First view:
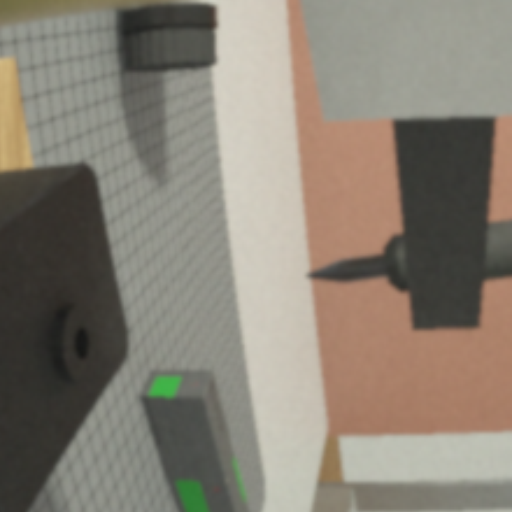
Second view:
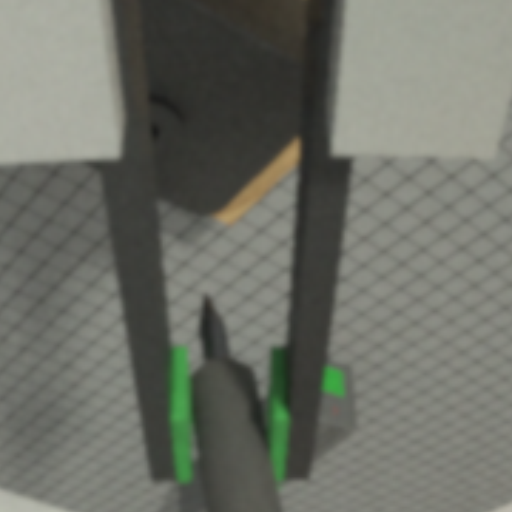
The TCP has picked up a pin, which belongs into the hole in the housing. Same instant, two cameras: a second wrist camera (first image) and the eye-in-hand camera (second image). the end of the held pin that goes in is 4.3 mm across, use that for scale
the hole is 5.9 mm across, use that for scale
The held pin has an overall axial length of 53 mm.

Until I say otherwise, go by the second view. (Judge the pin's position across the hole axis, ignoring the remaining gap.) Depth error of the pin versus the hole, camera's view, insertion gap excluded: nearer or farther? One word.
nearer
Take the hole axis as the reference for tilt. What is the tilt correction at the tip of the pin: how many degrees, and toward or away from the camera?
2° away from the camera
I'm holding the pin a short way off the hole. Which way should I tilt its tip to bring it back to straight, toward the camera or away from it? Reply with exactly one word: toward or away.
away
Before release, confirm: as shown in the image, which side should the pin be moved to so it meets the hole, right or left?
Left
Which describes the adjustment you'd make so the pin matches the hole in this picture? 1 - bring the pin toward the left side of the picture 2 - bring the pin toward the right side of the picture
1
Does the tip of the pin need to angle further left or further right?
Further right
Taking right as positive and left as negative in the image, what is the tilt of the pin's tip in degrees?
-8°
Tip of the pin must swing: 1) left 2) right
2
